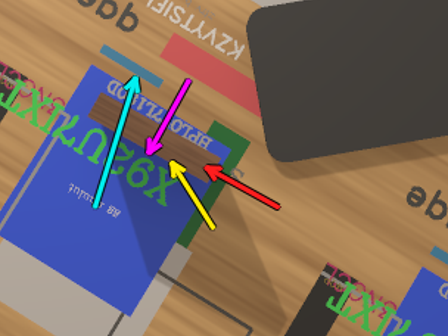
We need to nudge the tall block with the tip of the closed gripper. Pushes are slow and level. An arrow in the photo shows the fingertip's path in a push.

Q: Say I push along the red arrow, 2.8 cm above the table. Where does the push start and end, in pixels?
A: From (277, 207) to (207, 167)

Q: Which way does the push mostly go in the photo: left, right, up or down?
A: left

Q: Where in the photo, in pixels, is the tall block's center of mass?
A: (156, 139)

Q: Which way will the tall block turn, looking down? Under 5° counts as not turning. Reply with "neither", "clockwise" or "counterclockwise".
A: neither
